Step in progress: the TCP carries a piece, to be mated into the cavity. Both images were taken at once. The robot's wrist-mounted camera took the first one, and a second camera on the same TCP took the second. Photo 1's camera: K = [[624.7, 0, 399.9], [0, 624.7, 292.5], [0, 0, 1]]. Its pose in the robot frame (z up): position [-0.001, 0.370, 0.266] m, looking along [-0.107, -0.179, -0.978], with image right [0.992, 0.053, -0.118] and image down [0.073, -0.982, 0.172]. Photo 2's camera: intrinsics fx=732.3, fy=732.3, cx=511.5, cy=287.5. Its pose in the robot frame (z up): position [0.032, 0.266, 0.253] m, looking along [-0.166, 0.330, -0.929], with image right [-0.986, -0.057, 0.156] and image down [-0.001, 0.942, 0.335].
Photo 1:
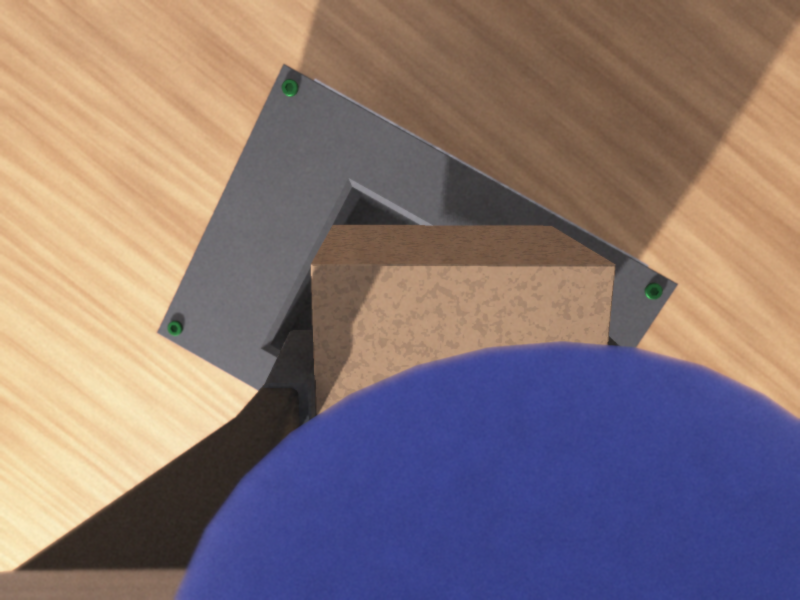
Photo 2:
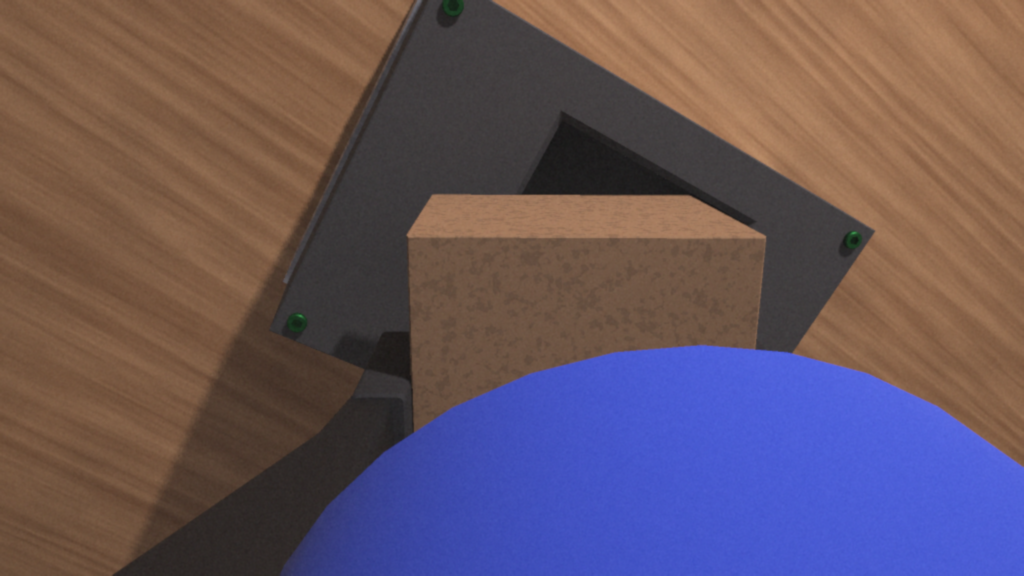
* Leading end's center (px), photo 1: (439,329)
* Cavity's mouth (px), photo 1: (388,314)
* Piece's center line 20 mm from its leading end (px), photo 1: (446,354)
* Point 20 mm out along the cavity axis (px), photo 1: (379,328)
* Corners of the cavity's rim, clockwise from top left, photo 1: (351,186), (517,280), (424,435), (268,346)
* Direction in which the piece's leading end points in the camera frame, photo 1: [-0.02, -0.26, 0.97]
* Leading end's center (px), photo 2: (558,318)
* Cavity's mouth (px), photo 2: (602,272)
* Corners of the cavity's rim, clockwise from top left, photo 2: (563,121), (747,224), (635,402), (454,321)
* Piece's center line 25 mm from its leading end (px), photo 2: (568,354)
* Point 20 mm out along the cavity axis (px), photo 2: (624,298)
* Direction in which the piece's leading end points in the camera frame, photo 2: [-0.02, -0.26, 0.97]
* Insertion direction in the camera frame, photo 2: [-0.16, -0.34, 0.93]
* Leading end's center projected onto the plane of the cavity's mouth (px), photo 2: (537,281)
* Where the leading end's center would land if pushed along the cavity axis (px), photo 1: (444,310)

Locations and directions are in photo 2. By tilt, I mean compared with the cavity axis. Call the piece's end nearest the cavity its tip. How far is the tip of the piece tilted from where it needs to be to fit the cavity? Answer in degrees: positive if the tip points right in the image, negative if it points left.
+8°

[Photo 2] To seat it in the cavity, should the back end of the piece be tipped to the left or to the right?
right

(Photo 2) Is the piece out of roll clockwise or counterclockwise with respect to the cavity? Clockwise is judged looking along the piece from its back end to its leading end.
Counterclockwise

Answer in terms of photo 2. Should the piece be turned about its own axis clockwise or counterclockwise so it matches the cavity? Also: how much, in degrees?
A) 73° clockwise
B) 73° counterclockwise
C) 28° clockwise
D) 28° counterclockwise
C

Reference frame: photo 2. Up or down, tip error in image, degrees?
Down 5°

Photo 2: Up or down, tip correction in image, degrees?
Up 5°

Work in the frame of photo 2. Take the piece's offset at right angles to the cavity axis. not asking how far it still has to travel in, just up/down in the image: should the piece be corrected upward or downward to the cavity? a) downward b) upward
b

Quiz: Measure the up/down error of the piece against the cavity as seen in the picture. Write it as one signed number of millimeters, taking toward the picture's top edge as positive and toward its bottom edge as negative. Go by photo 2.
-1.7 mm
